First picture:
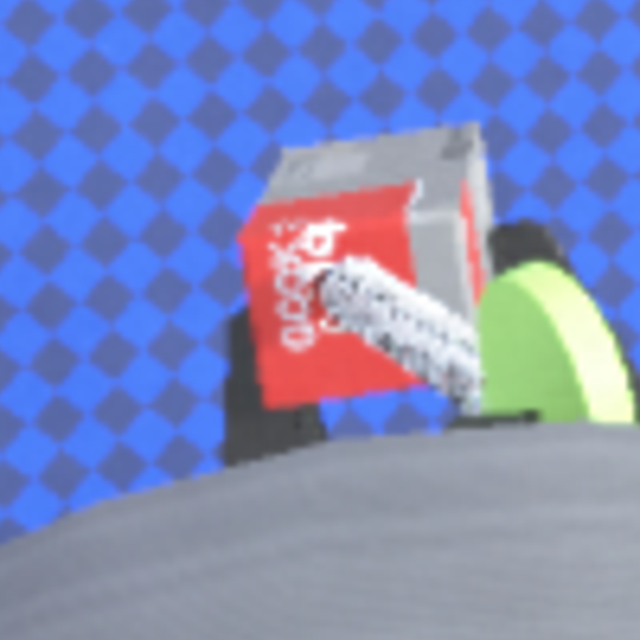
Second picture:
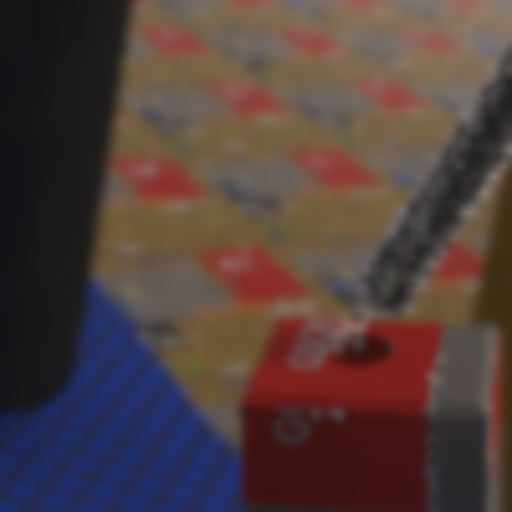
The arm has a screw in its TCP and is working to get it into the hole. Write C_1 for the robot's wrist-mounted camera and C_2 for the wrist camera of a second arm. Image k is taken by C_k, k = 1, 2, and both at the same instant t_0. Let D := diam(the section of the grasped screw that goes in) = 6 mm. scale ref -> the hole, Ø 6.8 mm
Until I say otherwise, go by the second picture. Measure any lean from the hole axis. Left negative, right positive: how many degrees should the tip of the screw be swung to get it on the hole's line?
31°
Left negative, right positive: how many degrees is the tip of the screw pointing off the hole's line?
-31°
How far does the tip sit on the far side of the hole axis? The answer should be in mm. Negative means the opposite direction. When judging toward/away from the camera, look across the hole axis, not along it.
2.3
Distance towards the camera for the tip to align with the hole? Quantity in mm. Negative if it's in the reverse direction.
2.3
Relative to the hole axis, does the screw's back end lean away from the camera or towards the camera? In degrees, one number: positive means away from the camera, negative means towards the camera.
-7
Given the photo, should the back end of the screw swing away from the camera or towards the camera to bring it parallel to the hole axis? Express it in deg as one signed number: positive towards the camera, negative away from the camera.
-7
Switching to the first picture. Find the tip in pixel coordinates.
[349, 288]
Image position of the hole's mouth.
[341, 299]
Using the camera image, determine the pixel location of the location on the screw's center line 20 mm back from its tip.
[445, 352]
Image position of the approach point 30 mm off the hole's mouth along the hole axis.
[289, 442]
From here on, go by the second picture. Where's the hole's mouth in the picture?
[358, 348]
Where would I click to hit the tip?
[381, 294]
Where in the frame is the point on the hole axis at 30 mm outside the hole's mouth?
[353, 40]
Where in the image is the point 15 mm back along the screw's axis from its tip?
[463, 170]
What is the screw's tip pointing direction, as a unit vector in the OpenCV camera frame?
[-0.50, 0.82, 0.26]
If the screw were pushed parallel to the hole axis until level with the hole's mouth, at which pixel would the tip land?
[382, 337]
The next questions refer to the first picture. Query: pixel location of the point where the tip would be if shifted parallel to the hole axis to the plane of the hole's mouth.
[356, 270]
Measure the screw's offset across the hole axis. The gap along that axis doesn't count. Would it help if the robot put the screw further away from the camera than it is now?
Yes
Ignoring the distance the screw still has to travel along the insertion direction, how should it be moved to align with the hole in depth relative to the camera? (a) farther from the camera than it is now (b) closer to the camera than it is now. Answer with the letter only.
a
